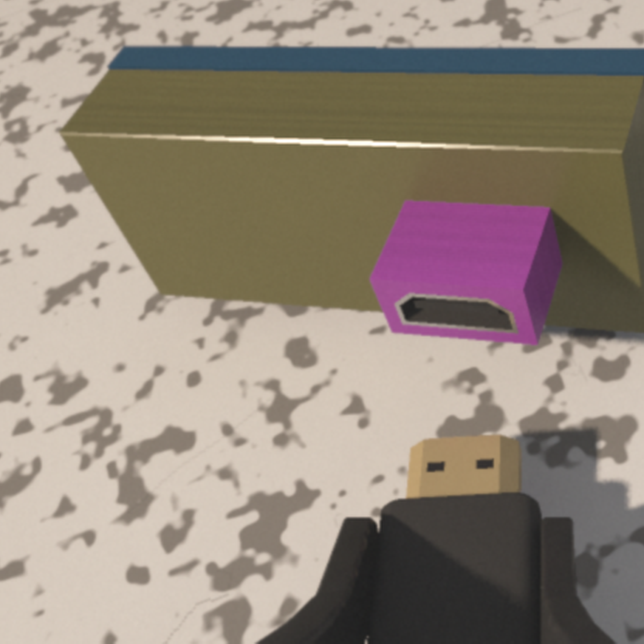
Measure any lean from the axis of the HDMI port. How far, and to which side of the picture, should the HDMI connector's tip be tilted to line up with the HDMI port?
13° to the right
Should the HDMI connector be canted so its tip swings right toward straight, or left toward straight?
Right
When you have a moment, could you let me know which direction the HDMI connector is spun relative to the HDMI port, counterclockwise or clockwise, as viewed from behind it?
Clockwise
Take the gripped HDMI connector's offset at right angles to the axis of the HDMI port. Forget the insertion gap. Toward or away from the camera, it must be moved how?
Toward the camera
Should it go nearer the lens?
Yes
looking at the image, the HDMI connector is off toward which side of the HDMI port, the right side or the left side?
the right side
